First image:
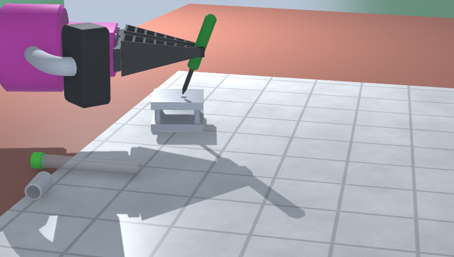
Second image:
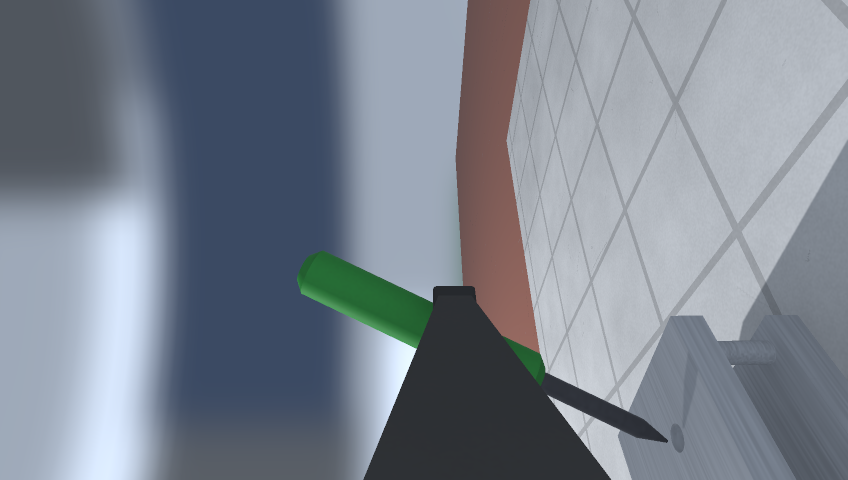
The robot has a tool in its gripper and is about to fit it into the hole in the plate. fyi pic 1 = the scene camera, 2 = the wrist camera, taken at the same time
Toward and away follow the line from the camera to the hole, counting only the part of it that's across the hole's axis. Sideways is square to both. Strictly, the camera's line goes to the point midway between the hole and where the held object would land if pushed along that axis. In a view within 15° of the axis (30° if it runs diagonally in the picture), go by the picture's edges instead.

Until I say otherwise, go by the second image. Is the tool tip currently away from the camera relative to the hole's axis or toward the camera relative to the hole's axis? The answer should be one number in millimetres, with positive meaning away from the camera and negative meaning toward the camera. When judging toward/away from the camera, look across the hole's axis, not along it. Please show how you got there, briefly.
The second image: tip at [667, 441], hole at [677, 437]
The first image: tip at [182, 94], hole at [183, 97]
Let g be the gap along the axis, d the offset away from the second image's camera, and s the offset downward in the second image
s ≈ 0.6 mm
In the second image it looks 2.0 mm out along the axis: 0.91 g + 0.42 d = 2.0
In the first image it looks -1.1 mm across the axis (right is positive): 0.52 d - 0.85 s = -1.1
Solving: g = 2.7 mm, d = -1.1 mm
=> -1.1
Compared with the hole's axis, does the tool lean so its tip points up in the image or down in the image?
down
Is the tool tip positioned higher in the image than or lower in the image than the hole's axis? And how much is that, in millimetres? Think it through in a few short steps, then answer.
Tip at [667, 441], hole at [677, 437]
Gap along the axis ≈ 2.6 mm
Pushed straight in, it lands at [680, 441]
Its miss has a component of 3.4 px down in the image
Scale that way ≈ 5.32 px/mm
Offset = 3.4 / 5.32 = 0.6 mm
=> lower, 0.6 mm
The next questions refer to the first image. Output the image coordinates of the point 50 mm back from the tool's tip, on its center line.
[199, 47]
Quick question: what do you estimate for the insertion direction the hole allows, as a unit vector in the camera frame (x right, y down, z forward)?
[-0.02, 0.95, 0.30]
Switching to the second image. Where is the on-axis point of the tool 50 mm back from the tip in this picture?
[444, 334]
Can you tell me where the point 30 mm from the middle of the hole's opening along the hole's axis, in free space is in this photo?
[531, 439]
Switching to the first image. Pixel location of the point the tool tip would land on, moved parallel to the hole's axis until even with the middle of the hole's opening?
[182, 97]
